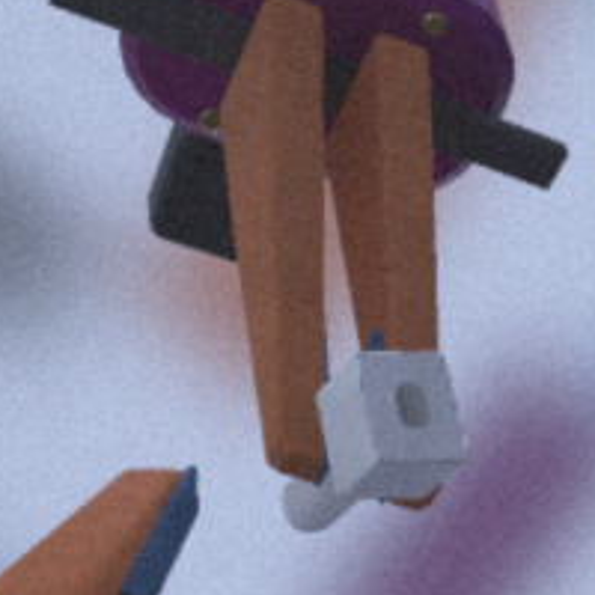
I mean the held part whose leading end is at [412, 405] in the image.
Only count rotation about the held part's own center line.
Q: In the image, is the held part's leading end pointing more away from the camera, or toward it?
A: toward

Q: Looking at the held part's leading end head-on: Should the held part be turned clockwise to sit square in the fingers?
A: yes

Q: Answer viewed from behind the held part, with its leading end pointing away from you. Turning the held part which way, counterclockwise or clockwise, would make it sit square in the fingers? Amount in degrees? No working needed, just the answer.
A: counterclockwise, 18°

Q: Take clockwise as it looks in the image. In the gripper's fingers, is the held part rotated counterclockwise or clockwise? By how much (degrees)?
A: counterclockwise, 18°

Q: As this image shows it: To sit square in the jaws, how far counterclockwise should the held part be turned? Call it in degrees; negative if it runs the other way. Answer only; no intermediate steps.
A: -18
